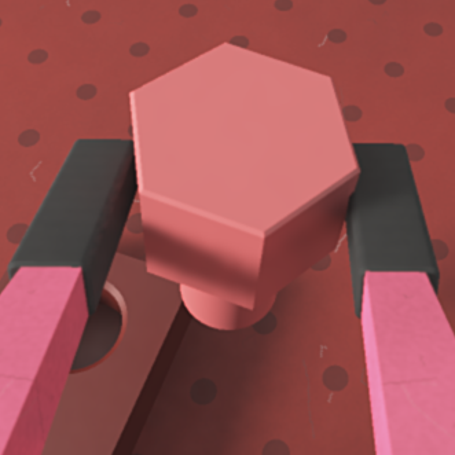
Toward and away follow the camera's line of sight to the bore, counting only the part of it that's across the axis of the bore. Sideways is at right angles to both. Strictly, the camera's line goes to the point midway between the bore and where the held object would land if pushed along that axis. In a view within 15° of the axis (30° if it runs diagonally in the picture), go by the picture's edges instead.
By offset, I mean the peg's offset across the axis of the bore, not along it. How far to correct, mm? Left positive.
28 mm
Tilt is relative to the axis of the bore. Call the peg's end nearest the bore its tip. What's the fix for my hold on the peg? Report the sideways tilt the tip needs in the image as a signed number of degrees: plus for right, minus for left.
6°
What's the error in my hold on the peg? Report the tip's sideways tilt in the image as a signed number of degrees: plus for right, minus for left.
-6°
